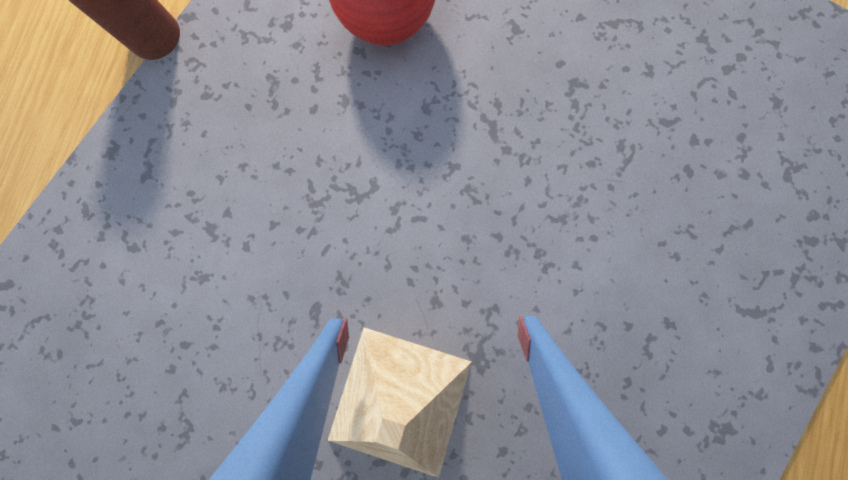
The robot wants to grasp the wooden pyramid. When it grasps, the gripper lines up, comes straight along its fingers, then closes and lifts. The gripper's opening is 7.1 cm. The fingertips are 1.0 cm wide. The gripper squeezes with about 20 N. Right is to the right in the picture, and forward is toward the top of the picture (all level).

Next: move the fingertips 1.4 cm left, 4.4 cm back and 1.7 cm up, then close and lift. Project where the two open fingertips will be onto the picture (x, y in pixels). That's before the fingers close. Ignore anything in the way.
[296, 454] and [492, 453]

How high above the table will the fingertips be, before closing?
5.9 cm

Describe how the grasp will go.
The fingers miss it, and close on air.
